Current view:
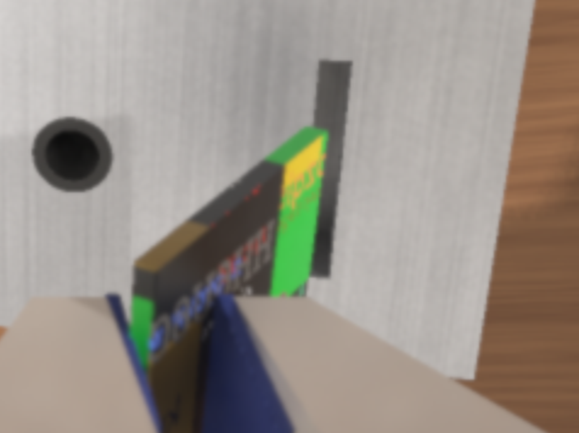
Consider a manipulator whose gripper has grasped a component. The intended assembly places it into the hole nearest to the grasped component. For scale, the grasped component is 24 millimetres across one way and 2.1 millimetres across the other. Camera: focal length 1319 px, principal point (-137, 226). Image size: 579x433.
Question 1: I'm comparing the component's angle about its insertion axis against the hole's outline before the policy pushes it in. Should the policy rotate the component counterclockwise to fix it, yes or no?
Yes.

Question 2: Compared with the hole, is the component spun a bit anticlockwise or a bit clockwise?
clockwise

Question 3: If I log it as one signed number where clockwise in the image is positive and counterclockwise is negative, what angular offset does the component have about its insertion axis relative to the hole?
2°

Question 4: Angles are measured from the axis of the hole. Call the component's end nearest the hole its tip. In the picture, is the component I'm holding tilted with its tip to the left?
No

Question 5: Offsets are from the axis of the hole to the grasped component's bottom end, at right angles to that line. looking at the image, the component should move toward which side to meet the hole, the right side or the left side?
the right side

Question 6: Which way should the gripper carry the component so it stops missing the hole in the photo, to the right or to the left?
It should carry it to the right.
